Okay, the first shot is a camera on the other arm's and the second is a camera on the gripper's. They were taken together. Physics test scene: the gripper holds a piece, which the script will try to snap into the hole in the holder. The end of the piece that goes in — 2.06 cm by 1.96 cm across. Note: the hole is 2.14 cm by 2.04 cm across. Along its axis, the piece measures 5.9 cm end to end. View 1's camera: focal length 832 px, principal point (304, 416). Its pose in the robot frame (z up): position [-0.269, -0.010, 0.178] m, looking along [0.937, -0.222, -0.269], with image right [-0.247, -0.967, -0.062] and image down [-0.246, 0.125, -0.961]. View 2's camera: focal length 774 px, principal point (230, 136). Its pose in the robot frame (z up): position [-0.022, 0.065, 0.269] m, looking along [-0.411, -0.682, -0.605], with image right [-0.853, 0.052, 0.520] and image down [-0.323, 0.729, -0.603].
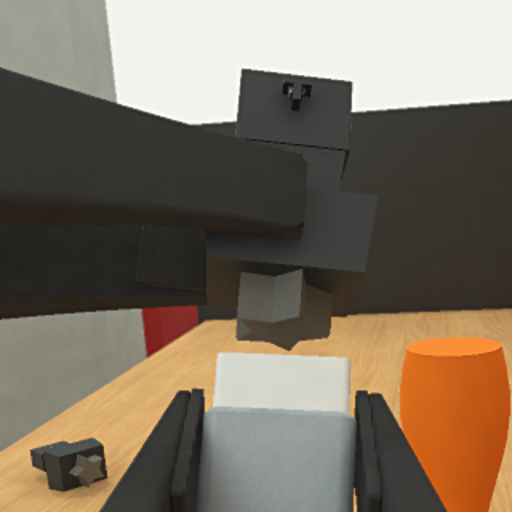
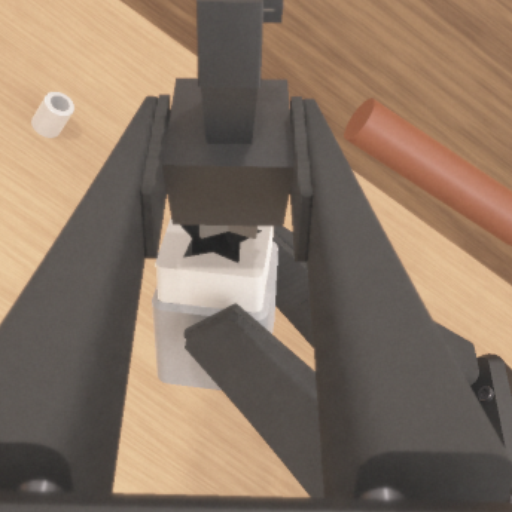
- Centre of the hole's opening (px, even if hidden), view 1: (286, 376)
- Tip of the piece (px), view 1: (278, 333)
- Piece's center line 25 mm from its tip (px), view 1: (285, 225)
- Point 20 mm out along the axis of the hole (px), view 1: (292, 288)
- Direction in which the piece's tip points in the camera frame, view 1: [-0.05, 0.96, -0.28]
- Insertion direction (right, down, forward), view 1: [-0.05, 0.96, -0.29]
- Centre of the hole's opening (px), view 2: (217, 235)
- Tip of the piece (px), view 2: (229, 215)
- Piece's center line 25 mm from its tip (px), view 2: (229, 125)
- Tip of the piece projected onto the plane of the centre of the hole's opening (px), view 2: (229, 242)
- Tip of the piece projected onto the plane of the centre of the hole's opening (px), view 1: (275, 370)
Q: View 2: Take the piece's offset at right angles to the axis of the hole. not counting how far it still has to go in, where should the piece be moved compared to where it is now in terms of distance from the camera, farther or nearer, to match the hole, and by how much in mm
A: farther, 2.5 mm
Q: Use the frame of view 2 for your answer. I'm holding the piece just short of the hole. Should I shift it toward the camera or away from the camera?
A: I should shift it away from the camera.
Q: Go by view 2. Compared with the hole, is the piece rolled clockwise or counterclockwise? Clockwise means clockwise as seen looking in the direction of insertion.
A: Counterclockwise
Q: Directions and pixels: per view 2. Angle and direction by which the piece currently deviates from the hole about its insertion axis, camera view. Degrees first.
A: 7° counterclockwise
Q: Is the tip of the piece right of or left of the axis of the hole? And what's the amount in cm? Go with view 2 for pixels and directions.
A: Right, 0.28 cm
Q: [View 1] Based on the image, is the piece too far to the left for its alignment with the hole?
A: Yes
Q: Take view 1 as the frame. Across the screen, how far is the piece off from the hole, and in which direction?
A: 2.3 mm to the left
